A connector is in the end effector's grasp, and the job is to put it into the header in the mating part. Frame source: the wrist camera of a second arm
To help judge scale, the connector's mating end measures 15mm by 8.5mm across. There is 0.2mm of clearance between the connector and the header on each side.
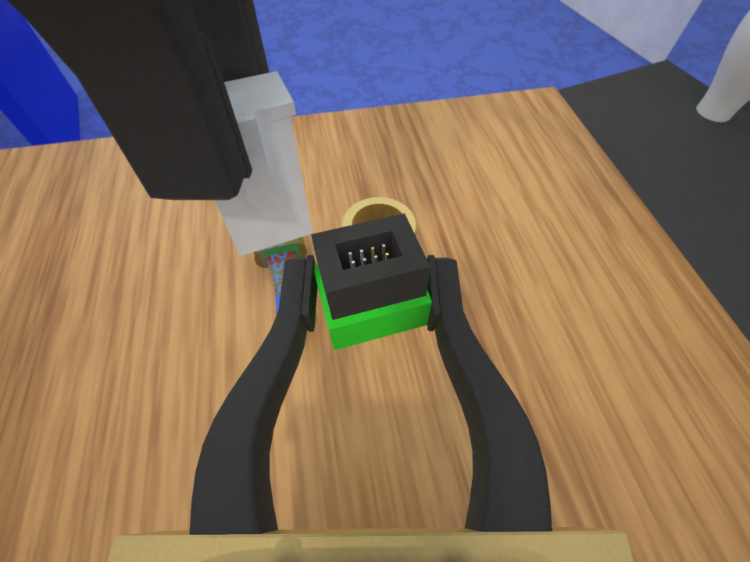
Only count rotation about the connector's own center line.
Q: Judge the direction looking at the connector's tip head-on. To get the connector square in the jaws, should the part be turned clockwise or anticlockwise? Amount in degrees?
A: 24 degrees anticlockwise

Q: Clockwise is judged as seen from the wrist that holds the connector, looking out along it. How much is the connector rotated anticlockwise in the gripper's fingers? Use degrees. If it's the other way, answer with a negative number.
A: 24

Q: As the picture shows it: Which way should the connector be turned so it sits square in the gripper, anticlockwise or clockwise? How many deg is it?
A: 24 degrees clockwise

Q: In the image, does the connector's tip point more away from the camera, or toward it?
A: Away
